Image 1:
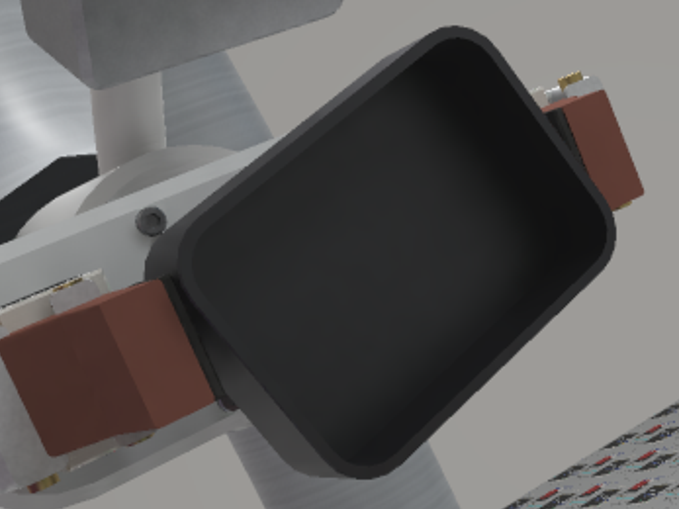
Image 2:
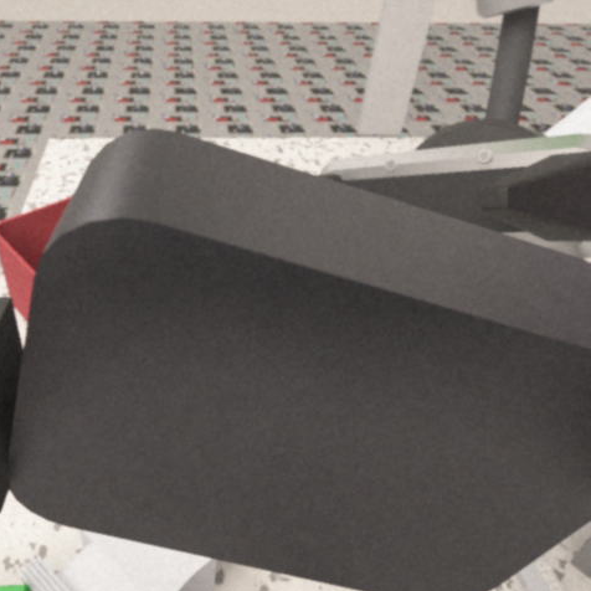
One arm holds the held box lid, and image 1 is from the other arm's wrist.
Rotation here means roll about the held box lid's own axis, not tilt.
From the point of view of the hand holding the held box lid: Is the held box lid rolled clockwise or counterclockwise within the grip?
clockwise
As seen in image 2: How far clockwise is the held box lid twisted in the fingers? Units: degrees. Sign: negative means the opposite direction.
16
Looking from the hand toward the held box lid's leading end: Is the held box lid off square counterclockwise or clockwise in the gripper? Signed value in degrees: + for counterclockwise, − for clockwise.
-16
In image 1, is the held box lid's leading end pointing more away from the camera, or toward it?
toward
